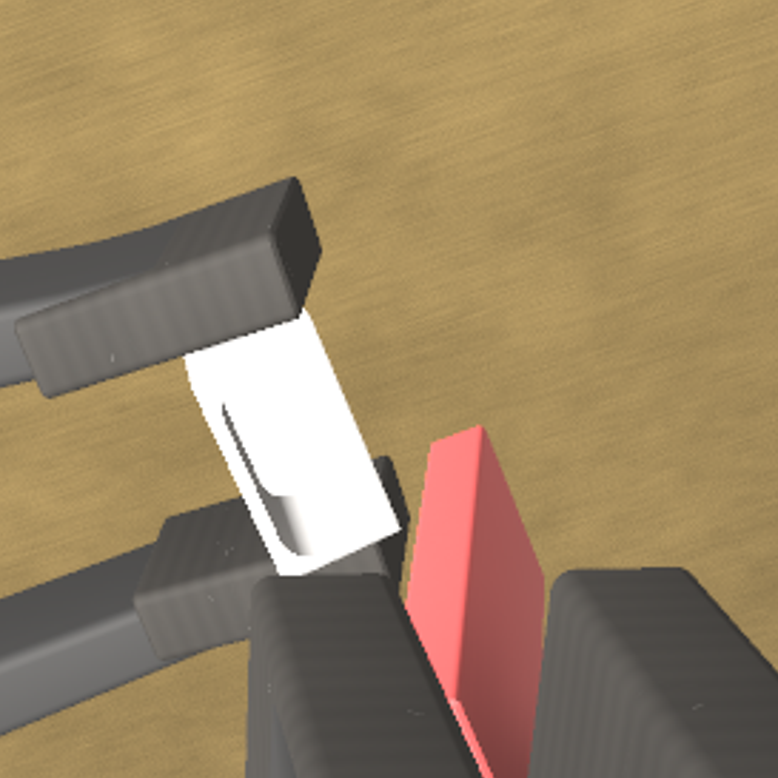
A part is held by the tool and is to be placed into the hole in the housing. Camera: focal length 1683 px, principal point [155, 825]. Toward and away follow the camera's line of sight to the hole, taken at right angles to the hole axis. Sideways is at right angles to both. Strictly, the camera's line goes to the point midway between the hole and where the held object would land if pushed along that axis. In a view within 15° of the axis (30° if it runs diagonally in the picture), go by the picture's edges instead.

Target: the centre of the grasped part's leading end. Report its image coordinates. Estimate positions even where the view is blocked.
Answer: [488, 512]
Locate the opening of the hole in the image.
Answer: [299, 460]
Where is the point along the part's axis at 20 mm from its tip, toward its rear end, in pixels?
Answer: [480, 615]
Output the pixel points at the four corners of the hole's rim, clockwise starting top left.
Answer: [210, 393], [306, 346], [383, 525], [292, 567]
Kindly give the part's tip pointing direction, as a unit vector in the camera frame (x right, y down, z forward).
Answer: [0.19, -0.59, 0.79]
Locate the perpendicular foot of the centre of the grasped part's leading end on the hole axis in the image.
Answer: [353, 598]
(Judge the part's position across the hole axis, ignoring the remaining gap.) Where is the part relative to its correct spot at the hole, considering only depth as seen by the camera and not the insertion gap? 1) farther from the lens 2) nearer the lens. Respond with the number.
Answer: 2
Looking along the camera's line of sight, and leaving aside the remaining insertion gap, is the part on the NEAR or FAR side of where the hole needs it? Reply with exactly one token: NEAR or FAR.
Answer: NEAR
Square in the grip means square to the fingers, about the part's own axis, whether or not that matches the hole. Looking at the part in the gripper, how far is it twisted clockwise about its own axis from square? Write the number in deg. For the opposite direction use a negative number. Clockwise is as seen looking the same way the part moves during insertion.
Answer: -27
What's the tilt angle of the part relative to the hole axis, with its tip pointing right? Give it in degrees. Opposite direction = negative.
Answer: 15
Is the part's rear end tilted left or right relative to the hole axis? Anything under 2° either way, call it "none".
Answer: Left
